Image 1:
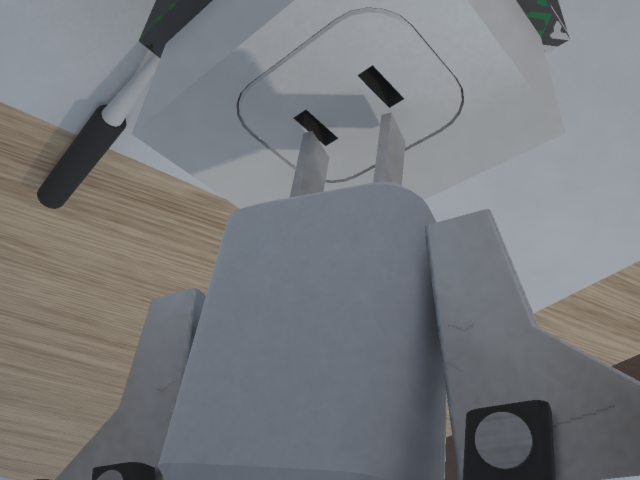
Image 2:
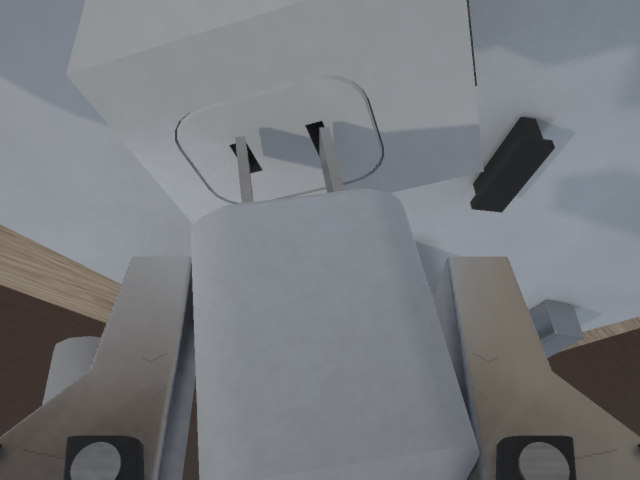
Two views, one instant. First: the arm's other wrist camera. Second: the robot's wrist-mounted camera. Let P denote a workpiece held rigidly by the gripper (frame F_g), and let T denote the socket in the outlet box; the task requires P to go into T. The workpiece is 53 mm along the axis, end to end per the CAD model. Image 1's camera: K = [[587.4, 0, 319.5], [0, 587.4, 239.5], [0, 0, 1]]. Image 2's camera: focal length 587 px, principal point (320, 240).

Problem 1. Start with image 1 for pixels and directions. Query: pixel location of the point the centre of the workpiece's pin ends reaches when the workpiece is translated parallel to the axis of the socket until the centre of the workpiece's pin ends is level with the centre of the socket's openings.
(354, 124)
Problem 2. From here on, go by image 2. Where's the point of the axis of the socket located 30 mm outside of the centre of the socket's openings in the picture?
(288, 315)
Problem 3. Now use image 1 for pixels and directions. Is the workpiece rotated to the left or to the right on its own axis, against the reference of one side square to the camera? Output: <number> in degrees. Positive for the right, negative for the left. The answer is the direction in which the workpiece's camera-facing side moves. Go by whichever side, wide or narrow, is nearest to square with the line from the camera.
-29
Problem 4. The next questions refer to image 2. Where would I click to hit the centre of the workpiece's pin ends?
(283, 145)
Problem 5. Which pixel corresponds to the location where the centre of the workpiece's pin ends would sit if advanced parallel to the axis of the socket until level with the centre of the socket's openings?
(282, 133)
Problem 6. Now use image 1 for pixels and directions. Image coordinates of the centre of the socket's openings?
(347, 108)
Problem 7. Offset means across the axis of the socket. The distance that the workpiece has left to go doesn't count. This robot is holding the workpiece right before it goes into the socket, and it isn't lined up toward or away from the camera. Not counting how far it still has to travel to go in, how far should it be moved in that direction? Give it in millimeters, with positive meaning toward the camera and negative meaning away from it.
+3.1 mm
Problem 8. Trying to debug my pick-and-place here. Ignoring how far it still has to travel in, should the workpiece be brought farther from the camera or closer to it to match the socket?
Closer
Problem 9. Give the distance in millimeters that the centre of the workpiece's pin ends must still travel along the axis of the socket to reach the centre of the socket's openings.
2.4 mm
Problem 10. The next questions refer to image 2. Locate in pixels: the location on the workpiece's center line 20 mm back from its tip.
(300, 250)
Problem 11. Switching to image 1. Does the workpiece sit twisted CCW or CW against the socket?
It sits twisted 17° CW.
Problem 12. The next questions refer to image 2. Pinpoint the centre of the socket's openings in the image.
(282, 148)
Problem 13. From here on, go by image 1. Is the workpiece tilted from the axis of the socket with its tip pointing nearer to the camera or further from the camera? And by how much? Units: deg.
4 degrees nearer
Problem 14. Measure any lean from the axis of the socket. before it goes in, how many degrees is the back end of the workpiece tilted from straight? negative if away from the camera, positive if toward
-4°
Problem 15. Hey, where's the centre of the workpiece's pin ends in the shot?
(354, 135)
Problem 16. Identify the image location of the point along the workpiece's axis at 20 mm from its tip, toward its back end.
(337, 245)
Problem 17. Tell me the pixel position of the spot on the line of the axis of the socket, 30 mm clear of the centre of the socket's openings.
(336, 276)
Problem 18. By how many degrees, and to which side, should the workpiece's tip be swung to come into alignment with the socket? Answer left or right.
4 degrees, left
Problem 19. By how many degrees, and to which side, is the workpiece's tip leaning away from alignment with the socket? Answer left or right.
4 degrees, right
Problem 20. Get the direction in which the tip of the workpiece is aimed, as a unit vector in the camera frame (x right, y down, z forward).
[0.14, -0.83, 0.54]
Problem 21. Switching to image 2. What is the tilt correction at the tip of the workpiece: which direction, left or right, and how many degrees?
Right, 5°
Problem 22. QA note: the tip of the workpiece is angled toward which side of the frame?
Left
